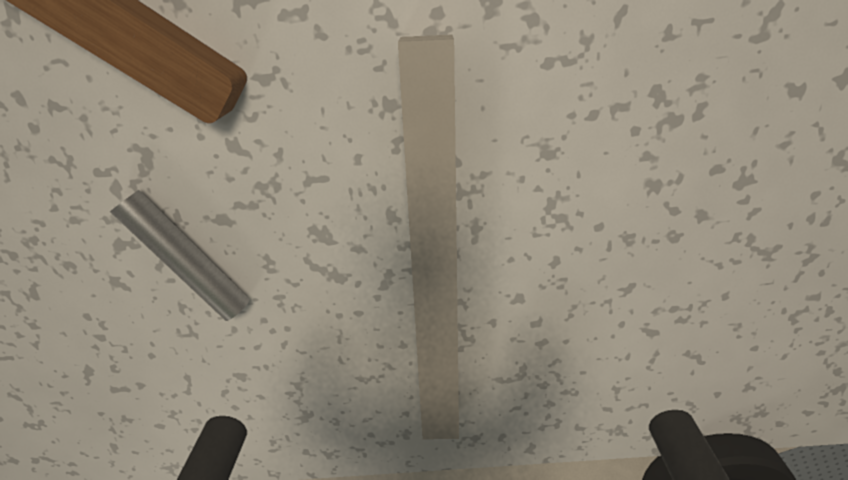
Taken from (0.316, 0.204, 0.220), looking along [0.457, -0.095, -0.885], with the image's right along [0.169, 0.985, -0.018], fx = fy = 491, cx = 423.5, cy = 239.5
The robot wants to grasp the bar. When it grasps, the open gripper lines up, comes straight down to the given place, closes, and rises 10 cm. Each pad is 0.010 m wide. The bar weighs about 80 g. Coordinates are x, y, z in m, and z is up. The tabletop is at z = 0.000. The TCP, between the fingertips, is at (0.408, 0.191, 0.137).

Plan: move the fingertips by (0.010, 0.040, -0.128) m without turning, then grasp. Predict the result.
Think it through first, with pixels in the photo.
Open fingertips: (425, 215) and (630, 210)
Their height above the table: 0.009 m
Way in: a finger hits the bar at (408, 216).
Answer: A finger hits the bar on the way in.

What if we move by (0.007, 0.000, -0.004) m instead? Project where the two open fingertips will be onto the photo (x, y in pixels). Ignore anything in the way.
(262, 435) and (640, 430)

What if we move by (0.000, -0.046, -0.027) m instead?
(129, 373) and (449, 368)
